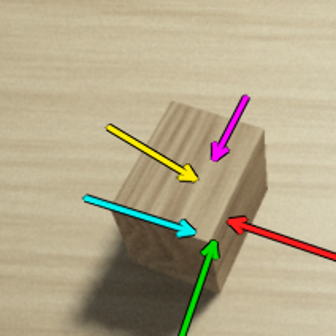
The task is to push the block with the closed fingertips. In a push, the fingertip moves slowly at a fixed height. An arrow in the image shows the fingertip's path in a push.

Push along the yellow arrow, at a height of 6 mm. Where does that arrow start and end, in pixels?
From (109, 127) to (194, 178)

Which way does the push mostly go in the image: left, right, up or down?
right

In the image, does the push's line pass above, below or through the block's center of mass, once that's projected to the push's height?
Above it

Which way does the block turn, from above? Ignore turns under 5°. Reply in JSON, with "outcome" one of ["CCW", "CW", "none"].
{"outcome": "CW"}
